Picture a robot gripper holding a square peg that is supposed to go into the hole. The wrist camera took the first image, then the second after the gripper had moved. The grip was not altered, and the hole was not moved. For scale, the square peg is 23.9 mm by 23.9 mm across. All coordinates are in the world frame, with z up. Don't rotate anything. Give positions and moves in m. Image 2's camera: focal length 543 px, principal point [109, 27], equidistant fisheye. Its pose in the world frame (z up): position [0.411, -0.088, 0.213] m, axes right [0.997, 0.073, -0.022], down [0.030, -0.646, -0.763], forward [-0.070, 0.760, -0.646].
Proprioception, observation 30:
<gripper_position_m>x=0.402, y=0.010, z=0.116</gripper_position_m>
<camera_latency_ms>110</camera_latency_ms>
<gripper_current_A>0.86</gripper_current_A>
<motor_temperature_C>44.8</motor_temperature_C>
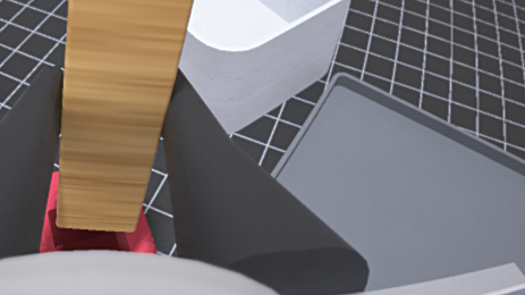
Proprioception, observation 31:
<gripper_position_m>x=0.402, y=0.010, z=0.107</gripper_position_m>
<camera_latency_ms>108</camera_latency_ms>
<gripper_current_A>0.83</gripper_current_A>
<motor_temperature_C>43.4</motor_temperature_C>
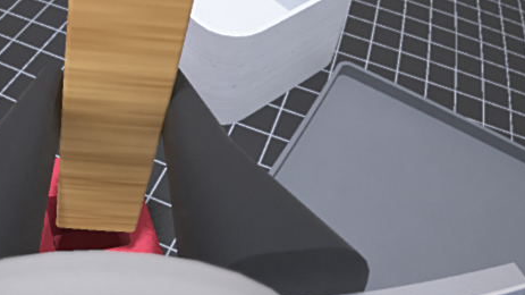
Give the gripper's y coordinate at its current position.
0.010 m
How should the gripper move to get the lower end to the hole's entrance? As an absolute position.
x=0.398, y=0.010, z=0.091
